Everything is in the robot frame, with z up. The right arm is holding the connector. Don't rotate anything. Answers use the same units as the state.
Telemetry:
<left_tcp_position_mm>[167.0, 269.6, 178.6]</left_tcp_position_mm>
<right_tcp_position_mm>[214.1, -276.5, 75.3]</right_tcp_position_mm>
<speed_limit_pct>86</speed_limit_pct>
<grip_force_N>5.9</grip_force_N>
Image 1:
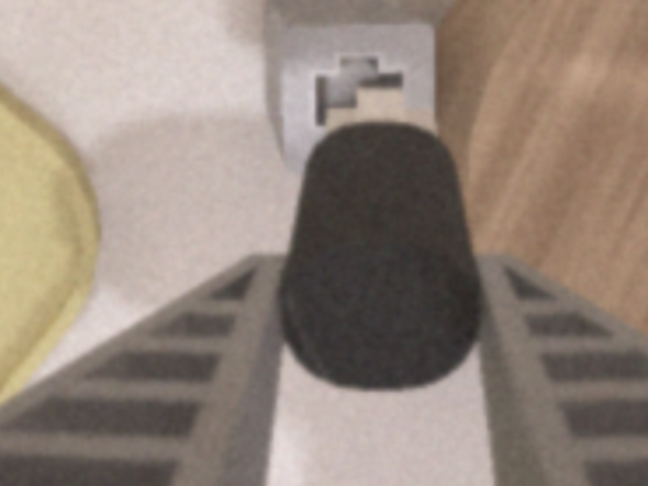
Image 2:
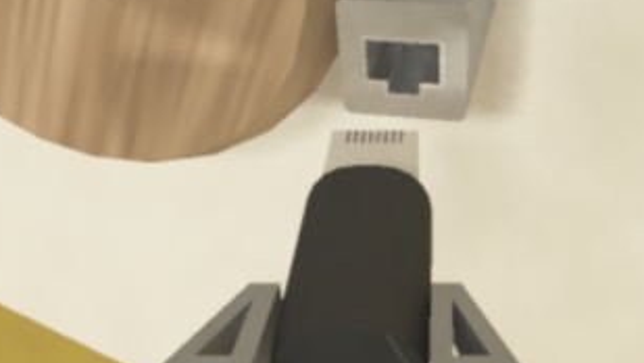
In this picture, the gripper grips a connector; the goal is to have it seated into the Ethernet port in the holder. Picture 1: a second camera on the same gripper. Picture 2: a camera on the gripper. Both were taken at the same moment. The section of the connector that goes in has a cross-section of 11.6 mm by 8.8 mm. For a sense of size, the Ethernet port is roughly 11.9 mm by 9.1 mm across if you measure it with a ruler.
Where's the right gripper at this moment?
[214.1, -276.5, 75.3]

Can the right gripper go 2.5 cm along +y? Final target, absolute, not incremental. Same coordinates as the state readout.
[214.1, -251.5, 75.3]
